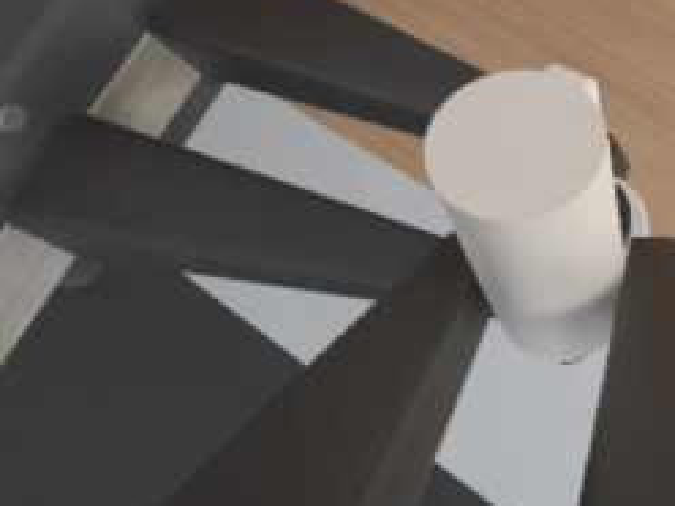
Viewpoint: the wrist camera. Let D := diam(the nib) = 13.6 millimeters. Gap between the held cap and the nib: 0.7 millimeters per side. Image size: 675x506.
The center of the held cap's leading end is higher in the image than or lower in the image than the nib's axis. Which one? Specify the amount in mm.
lower, 15.5 mm
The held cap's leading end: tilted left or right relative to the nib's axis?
right
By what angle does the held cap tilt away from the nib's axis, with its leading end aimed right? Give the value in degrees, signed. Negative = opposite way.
9
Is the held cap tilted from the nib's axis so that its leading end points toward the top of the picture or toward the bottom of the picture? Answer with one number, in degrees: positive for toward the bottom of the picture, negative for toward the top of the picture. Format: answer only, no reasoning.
12
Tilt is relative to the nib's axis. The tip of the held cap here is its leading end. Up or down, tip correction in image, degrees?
Up 12°
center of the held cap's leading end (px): (563, 301)
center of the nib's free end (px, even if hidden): (594, 203)
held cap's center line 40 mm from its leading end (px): (516, 143)
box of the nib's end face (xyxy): [580, 190, 607, 216]
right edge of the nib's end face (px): (607, 203)
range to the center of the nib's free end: 13.4 cm
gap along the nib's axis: 2.5 mm
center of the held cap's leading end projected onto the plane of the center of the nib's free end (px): (563, 304)
